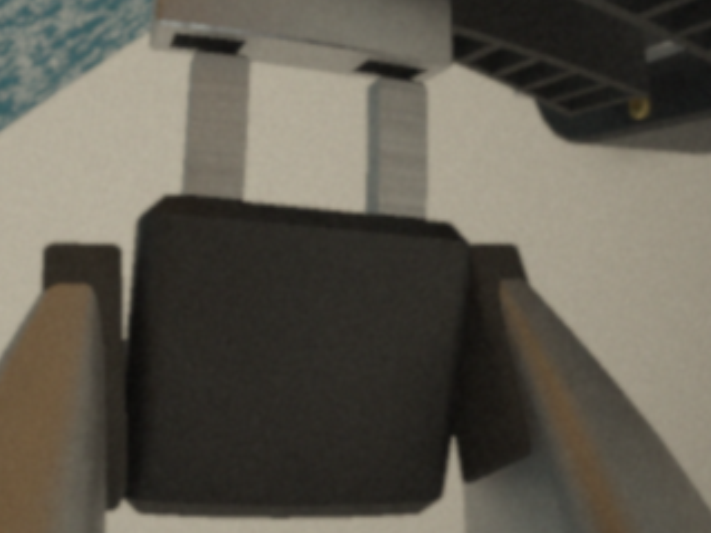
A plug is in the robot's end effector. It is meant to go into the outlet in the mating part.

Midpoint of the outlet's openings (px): x=301, y=56
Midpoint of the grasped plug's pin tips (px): x=312, y=68
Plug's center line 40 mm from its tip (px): x=289, y=421
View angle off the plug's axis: 71°
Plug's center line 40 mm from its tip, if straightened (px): x=284, y=417
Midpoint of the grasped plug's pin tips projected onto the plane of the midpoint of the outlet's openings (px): x=312, y=62
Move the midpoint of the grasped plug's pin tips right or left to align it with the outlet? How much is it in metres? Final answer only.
Left, 0.001 m
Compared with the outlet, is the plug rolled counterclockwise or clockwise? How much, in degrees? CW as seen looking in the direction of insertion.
0°
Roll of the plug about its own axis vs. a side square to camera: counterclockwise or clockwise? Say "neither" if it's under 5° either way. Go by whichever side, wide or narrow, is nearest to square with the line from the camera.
Clockwise
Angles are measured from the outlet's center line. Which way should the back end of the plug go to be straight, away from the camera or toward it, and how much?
Away from the camera, 3 degrees.
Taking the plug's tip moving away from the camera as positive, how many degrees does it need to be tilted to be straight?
-3°
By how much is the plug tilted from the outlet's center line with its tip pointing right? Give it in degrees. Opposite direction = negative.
-1
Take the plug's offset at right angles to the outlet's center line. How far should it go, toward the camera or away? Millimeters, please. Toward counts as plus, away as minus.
+2 mm
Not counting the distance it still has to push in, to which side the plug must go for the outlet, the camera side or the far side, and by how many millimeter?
To the camera side, 2 mm.
